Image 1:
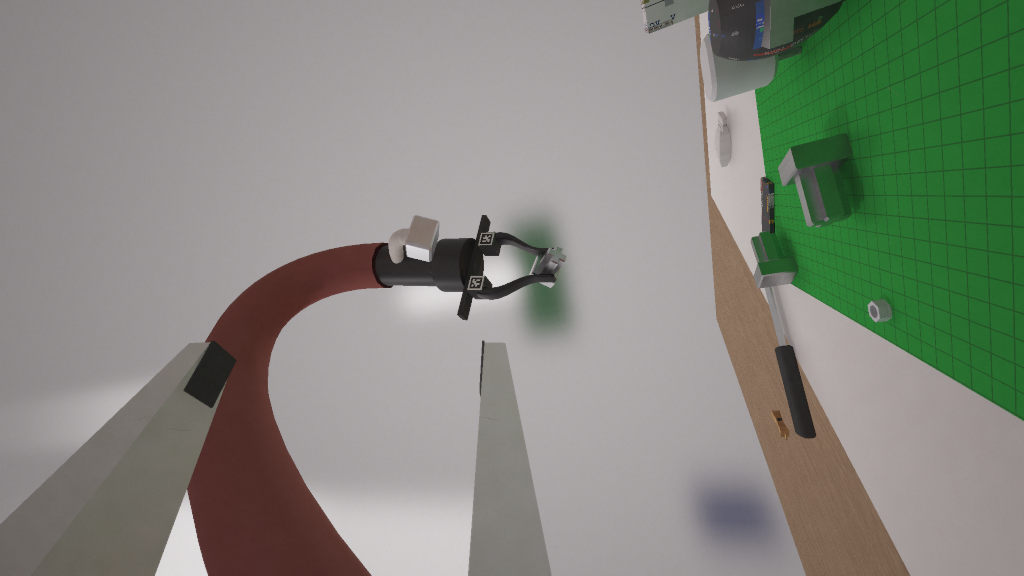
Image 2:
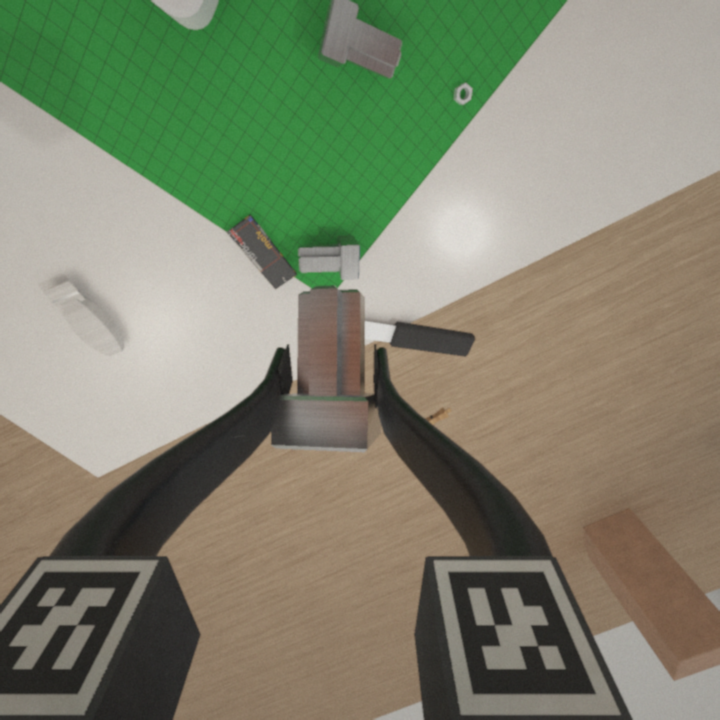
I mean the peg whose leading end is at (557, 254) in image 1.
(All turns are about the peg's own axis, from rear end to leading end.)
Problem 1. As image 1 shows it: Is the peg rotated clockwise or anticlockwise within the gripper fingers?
clockwise

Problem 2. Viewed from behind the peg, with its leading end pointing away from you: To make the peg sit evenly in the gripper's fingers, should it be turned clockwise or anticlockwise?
clockwise

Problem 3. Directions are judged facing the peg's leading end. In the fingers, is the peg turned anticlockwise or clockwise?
clockwise
